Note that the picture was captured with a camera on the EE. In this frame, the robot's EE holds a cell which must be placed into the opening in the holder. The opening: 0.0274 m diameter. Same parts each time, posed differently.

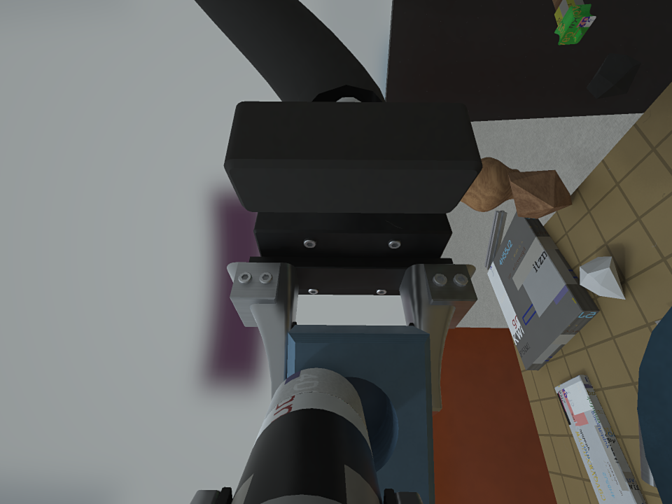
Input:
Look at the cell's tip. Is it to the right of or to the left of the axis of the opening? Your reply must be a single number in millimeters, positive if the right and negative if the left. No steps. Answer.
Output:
-9.4
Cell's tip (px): (316, 414)
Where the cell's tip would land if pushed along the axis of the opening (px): (316, 411)

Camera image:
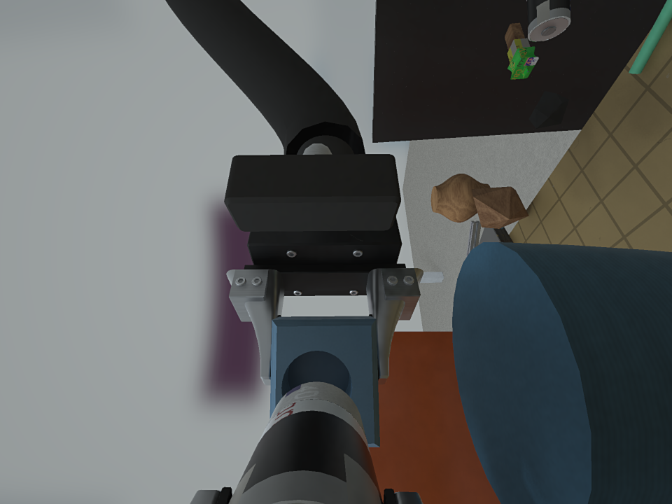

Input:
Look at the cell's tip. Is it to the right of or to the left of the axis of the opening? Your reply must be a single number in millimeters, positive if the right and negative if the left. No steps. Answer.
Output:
1.5
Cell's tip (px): (316, 430)
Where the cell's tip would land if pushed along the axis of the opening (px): (320, 393)

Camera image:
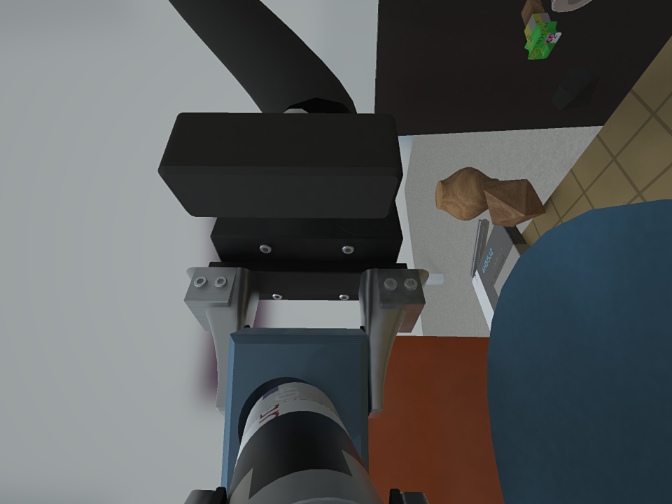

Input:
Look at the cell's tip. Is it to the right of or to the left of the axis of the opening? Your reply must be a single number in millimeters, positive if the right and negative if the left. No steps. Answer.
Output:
2.3
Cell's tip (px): (292, 431)
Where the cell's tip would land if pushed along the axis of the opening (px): (294, 426)

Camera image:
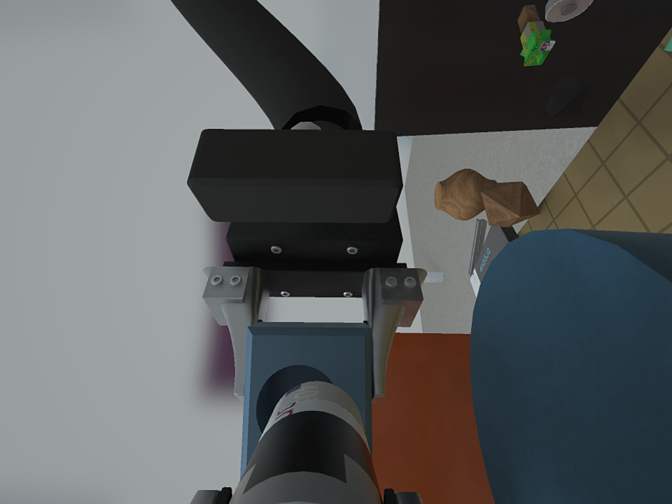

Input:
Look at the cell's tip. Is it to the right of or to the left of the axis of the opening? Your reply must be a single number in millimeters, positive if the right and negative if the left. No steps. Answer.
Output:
6.4
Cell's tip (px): (316, 429)
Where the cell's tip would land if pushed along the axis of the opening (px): (318, 410)
